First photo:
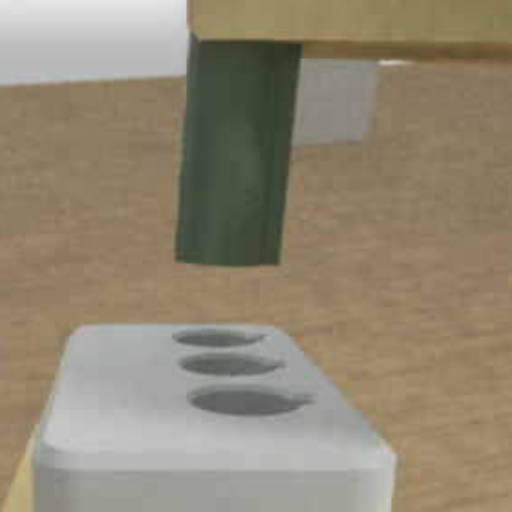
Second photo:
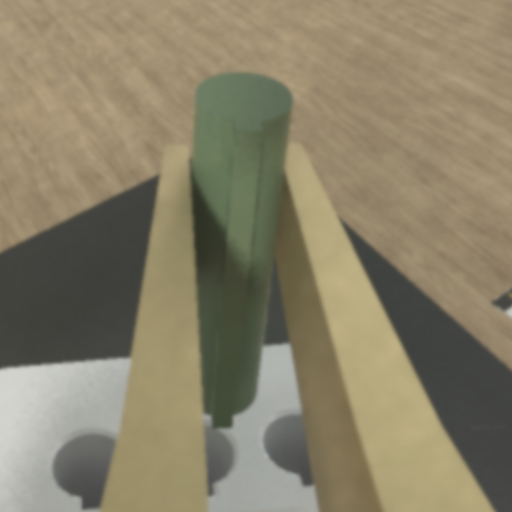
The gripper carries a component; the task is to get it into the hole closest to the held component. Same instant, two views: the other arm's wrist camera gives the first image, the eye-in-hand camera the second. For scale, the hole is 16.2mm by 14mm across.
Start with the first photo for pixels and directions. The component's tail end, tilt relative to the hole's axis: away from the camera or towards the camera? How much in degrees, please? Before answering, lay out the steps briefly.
If it were straight, the component would be seen about 84° from end-on
It's seen about 85° from end-on
Its tail end leans 85 - 84 = 1° away from the camera, so its tip points towards the camera
Answer: away, 1°
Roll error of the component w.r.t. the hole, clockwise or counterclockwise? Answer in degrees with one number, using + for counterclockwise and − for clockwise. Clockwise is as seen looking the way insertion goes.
-7
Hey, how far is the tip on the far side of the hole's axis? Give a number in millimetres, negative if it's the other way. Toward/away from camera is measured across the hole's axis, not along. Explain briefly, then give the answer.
The first photo: tip at [218, 261], hole at [227, 363]
The second photo: tip at [219, 385], hole at [196, 451]
Let g be the gap along the axis, d the offset away from the first photo's camera, and s the offset to the right in the first photo
s ≈ -1.8 mm
In the first photo it looks 15.6 mm out along the axis: 0.97 g + 0.23 d = 15.6
In the second photo it looks 3.6 mm across the axis (right is positive): 1.0 d + 0.06 s = 3.6
Solving: g = 15.2 mm, d = 3.7 mm
Answer: 3.7
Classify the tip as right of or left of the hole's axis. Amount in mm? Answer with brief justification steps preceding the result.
Tip at [218, 261], hole at [227, 363]
Gap along the axis ≈ 15.1 mm
Pushed straight in, it lands at [215, 358]
Its miss has a component of 11.8 px left
Scale that way ≈ 6.39 px/mm
Offset = 11.8 / 6.39 = 1.8 mm
Answer: left, 1.8 mm
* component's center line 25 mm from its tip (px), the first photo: [232, 85]
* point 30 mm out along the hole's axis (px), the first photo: [235, 159]
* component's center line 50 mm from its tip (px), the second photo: [239, 154]
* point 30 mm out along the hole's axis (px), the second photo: [200, 330]
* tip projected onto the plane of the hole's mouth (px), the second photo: [216, 443]
